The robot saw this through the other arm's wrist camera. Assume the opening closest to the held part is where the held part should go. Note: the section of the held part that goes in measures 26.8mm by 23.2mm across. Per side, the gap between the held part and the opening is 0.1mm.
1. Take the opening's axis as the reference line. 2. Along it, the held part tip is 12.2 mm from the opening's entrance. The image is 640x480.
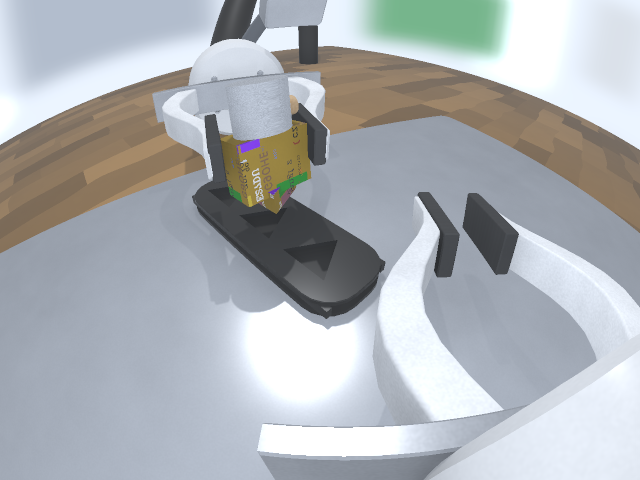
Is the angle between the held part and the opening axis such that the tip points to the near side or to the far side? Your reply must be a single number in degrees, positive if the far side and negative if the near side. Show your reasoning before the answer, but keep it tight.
Tip at (273, 199)
50 mm back along its center line: (259, 102)
If it were straight, that would be at (265, 104)
The difference has a component of 2.5 px to the far side
At about 0.6 px/mm, that's 2.5 / 0.6 = 4.2 mm
Its rear end leans asin(4.2 / 50) = 5° that way, so its tip points to the near side
=> -5
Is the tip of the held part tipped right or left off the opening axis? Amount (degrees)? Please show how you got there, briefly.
Tip at (273, 199)
50 mm back along its center line: (259, 102)
If it were straight, that would be at (265, 104)
The difference has a component of 5.9 px left
At about 2.3 px/mm, that's 5.9 / 2.3 = 2.6 mm
Its rear end leans asin(2.6 / 50) = 3° that way, so its tip points right
=> right, 3 degrees
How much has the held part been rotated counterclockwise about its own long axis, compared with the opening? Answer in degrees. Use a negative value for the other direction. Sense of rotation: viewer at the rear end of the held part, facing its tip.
-2
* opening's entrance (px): (265, 219)
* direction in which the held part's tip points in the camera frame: [0.06, 0.79, 0.61]
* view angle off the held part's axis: 61 degrees
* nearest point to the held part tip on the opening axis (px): (262, 200)
